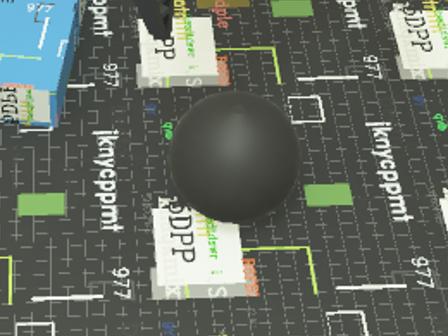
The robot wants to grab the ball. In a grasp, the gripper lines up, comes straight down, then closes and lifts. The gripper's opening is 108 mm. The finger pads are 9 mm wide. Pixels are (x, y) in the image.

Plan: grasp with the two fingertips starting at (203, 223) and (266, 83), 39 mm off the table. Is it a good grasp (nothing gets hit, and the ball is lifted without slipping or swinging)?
Yes.
